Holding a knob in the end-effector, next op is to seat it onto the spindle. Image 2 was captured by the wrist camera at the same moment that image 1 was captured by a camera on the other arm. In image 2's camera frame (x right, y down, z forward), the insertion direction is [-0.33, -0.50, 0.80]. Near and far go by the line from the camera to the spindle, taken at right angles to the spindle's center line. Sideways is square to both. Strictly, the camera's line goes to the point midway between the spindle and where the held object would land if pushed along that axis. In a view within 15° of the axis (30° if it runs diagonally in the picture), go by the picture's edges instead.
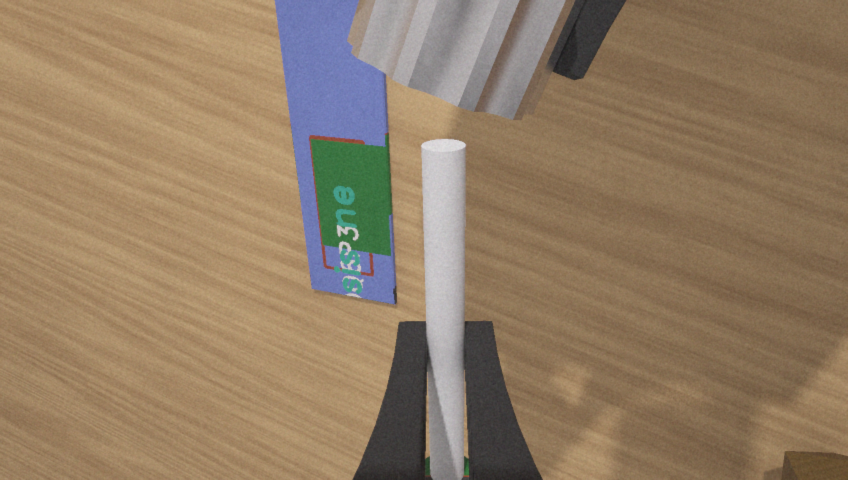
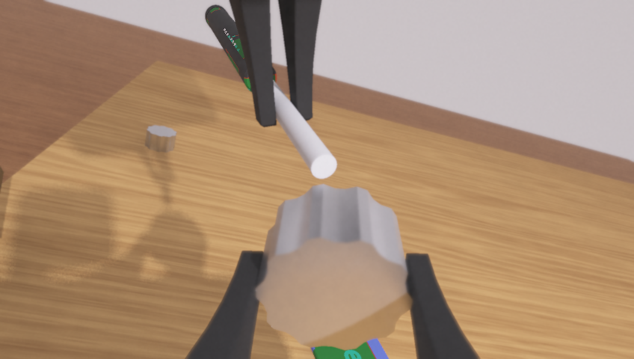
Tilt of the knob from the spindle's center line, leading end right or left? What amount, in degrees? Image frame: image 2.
Right, 19°

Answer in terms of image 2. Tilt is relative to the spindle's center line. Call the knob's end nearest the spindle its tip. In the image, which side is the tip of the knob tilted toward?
Right

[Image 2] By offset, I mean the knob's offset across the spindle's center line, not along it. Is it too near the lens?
No

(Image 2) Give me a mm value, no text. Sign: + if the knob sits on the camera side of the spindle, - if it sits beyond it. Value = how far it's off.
-13.4

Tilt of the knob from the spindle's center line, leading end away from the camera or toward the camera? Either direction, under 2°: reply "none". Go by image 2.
Away

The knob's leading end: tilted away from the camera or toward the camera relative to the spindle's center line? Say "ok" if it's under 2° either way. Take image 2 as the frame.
Away

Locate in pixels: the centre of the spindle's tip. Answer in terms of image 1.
(443,145)

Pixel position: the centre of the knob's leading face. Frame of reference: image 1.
(441,76)

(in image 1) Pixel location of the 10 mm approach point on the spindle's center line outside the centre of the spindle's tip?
(442,61)

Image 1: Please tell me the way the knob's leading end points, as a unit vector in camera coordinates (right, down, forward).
[-0.34, 0.83, 0.43]

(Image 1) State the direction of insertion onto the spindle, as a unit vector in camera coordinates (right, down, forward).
[0.03, 0.90, 0.43]

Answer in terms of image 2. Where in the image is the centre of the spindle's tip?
(324,166)

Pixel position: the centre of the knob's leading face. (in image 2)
(334,240)

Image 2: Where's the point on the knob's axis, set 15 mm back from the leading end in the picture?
(333,292)

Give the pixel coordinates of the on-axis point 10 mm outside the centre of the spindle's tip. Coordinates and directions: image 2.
(342,192)

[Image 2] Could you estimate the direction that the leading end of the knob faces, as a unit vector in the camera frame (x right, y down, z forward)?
[0.04, -0.52, 0.85]

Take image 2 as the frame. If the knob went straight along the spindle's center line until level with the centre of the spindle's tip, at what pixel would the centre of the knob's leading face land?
(325,224)

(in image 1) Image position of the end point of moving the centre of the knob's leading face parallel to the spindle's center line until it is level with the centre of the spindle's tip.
(441,116)

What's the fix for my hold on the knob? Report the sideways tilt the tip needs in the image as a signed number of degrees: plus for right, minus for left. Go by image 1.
22°

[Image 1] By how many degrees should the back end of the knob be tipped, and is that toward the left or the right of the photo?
22°, toward the left.

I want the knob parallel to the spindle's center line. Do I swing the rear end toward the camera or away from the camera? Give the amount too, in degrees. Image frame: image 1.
Away, 1°
